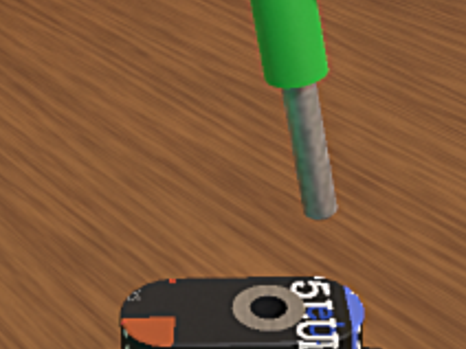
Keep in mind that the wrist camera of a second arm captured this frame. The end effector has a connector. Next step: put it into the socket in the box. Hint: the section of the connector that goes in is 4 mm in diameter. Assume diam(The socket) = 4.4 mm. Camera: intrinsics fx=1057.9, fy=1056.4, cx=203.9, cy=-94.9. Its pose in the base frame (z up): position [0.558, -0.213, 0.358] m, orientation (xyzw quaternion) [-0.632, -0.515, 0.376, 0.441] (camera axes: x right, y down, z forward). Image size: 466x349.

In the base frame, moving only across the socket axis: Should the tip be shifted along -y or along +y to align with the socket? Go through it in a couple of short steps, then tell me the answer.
Move right ≈ -6.0 mm, along [0.27, 0.96, 0.00]
Move to the far side ≈ -3.2 mm, along [-0.96, 0.27, -0.07]
y: -6.0 × 0.96 + -3.2 × 0.27 = -6.6 mm
So: -y
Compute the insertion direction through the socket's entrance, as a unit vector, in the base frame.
[0.07, -0.01, -1.00]
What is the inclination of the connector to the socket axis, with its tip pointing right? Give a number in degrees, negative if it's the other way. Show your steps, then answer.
Tip at (321, 213)
20 mm back along its center line: (293, 57)
If it were straight, that would be at (322, 54)
The difference has a component of 29.3 px left
At about 9.02 px/mm, that's 29.3 / 9.02 = 3.2 mm
Its back end leans asin(3.2 / 20) = 9° that way, so its tip points right
So: +9
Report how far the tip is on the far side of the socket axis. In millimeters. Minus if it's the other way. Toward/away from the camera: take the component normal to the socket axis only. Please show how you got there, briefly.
Tip at (321, 213), socket at (268, 307)
Gap along the axis ≈ 10.5 mm
Pushed straight in, it lands at (320, 292)
Its miss has a component of 17.1 px to the far side
Scale that way ≈ 5.29 px/mm
Offset = 17.1 / 5.29 = 3.2 mm
So: +3.2
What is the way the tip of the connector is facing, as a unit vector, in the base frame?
[0.10, 0.15, -0.98]
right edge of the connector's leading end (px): (332, 212)
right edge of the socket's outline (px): (287, 308)
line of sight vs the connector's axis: 58 degrees
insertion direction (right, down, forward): [0.02, 0.96, 0.26]
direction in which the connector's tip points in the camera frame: [0.18, 0.95, 0.26]
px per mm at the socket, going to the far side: 5.4
